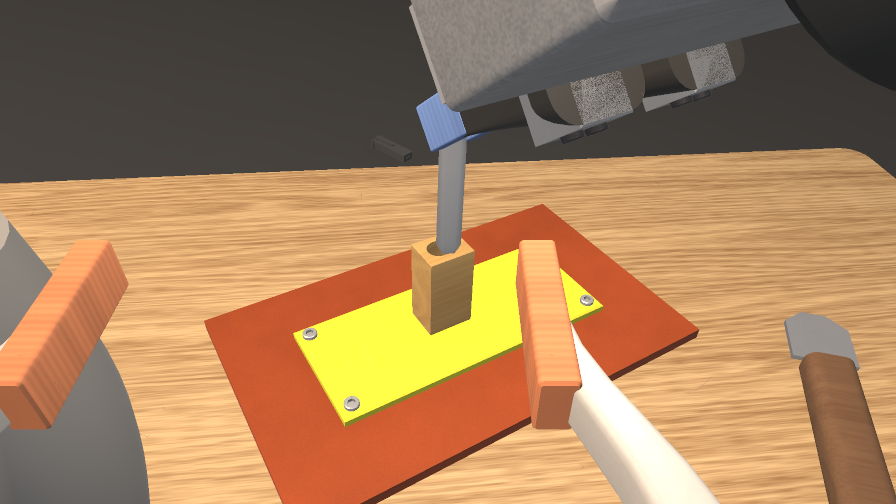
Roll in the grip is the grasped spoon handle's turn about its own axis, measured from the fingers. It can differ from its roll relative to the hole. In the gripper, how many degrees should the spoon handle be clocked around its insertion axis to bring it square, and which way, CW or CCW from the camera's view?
31° CCW
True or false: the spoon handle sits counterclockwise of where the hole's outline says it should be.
False.
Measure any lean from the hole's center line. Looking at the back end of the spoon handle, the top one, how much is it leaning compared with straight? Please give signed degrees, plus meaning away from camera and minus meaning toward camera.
+3°
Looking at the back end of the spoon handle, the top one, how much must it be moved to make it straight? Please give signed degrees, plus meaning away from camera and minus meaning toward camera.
-3°
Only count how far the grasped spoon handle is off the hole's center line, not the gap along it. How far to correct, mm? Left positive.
2.1 mm
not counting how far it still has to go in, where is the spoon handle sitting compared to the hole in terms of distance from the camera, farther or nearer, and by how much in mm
nearer, 3.6 mm
